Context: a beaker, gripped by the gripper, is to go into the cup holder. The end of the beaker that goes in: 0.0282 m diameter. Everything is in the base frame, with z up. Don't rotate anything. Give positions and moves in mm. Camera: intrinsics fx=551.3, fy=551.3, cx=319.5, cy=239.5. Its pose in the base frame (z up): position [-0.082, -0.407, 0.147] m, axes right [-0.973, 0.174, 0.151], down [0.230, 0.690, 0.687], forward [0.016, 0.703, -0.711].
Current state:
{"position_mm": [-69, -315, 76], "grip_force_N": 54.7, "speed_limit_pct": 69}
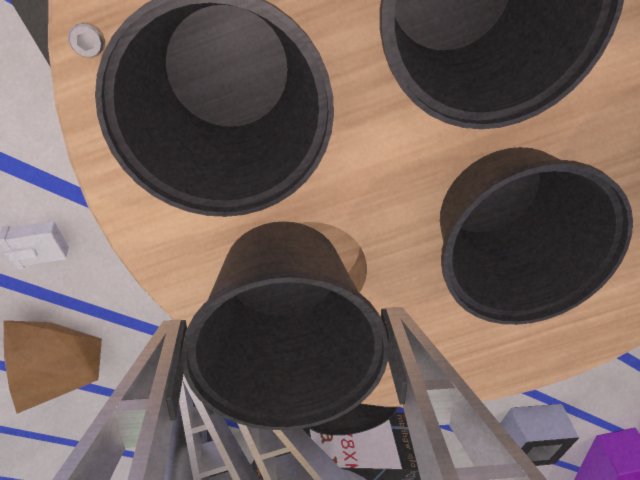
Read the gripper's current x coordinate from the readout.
-69

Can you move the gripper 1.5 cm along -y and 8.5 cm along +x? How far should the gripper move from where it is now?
[85, -15, 0]

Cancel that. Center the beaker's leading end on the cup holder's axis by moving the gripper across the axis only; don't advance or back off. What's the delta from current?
[-5, 4, 1]
